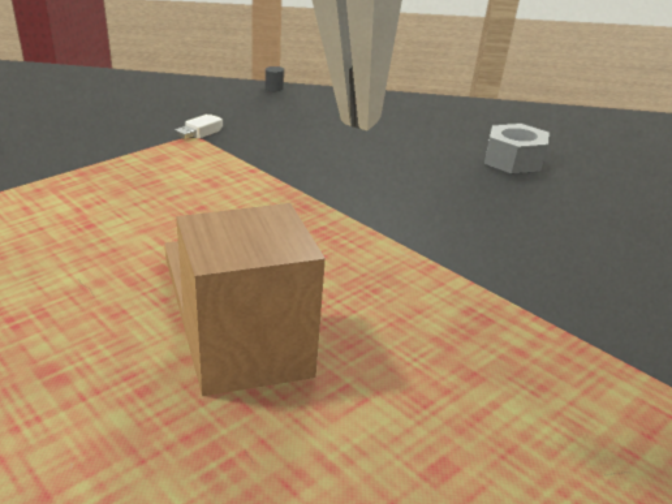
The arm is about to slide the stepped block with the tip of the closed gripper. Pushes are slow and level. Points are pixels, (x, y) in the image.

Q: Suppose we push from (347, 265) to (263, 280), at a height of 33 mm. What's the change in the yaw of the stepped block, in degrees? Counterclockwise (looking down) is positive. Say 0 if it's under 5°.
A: 0
